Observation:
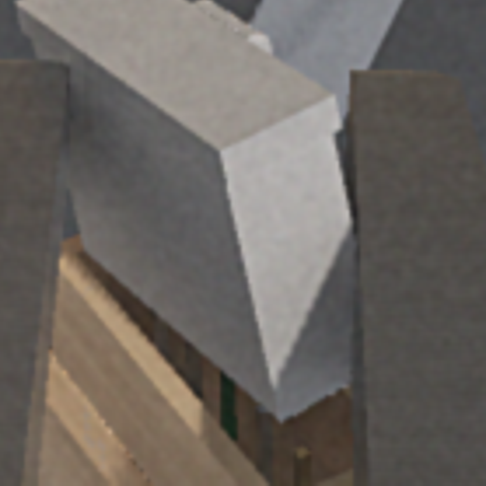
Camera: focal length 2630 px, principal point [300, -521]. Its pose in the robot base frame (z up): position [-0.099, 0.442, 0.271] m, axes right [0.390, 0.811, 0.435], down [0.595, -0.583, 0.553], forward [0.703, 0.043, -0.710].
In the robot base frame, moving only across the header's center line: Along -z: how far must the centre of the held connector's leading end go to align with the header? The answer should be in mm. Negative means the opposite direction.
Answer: -0.1

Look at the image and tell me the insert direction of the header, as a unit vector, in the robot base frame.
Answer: [0.82, -0.52, 0.25]

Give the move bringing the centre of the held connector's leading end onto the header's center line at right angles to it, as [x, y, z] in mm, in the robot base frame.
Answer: [0.0, 0.0, 0.1]

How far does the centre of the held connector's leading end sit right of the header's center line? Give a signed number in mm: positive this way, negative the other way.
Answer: 0.0

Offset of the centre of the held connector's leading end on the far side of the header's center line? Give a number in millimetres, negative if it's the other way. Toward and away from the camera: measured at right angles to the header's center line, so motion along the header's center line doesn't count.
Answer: 0.1

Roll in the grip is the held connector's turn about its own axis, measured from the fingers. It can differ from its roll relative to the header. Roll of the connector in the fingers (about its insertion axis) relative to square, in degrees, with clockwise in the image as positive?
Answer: -31°

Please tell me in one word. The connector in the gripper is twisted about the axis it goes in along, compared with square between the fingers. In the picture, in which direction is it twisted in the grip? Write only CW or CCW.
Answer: CCW

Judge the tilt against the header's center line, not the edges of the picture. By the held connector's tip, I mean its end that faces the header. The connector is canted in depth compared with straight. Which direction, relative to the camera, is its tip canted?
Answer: Toward the camera

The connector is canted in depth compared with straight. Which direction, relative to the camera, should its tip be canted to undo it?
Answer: Away from the camera

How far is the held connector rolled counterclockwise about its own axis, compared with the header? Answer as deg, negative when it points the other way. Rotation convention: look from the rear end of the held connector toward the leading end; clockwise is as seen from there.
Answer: 0
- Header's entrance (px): [227, 345]
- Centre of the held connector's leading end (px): [225, 308]
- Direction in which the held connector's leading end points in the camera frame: [0.19, 0.94, 0.27]
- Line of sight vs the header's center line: 50°
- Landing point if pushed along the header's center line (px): [226, 344]
